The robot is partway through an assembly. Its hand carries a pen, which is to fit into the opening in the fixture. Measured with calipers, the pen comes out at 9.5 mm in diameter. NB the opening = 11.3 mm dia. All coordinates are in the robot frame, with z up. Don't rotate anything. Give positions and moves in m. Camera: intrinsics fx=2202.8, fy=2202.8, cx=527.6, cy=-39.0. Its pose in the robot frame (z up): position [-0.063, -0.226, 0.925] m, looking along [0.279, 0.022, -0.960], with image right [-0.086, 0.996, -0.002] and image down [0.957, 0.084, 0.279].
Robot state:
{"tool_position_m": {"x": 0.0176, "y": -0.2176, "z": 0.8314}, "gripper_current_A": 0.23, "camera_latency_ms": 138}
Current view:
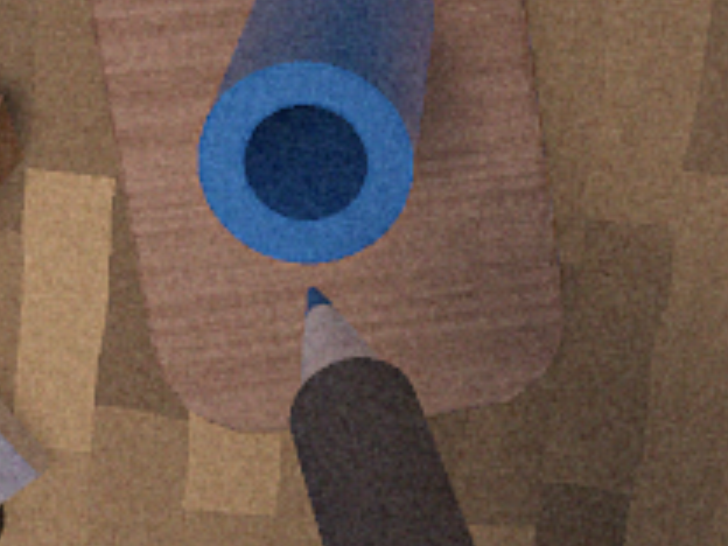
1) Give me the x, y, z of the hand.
{"x": 0.0176, "y": -0.2176, "z": 0.8314}

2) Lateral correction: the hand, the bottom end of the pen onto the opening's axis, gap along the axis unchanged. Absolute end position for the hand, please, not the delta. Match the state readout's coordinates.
{"x": 0.0167, "y": -0.2207, "z": 0.8314}
